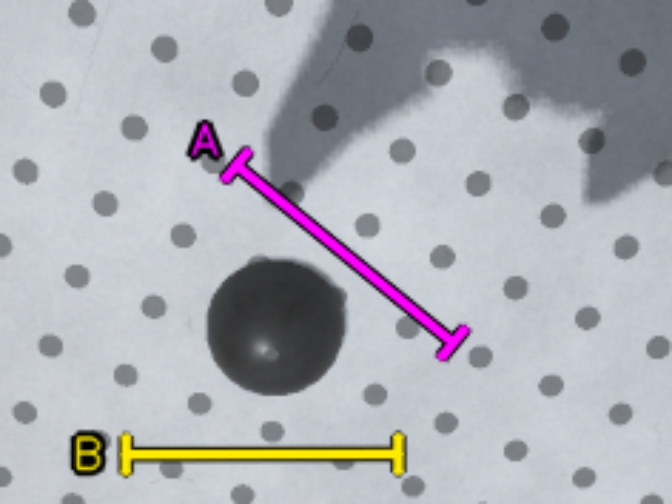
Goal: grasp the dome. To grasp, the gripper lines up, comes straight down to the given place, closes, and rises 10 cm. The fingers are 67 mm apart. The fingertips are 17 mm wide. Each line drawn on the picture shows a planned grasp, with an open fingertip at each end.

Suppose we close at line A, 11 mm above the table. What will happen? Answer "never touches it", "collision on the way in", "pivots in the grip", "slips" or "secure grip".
never touches it
